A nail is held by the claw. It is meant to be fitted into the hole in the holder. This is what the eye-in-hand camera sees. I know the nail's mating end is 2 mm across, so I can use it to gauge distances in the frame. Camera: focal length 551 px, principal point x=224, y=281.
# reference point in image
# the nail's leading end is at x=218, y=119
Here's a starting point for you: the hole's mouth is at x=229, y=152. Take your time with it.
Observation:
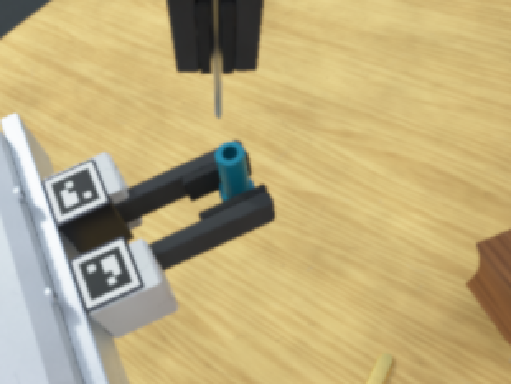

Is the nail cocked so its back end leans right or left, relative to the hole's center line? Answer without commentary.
right

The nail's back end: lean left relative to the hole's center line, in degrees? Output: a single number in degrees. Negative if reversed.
-5

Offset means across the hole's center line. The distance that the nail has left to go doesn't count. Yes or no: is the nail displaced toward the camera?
No

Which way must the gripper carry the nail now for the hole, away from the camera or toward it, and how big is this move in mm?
Toward the camera, 2.7 mm.

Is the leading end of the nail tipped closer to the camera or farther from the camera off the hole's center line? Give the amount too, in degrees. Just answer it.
13 deg farther

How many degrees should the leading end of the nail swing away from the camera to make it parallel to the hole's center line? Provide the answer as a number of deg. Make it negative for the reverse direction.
-13

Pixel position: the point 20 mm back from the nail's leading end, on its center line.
x=217, y=74

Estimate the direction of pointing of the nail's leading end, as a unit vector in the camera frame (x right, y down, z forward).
[0.00, 0.20, 0.98]

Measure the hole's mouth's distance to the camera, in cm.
15.3 cm

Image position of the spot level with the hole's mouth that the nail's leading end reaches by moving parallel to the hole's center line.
x=224, y=145
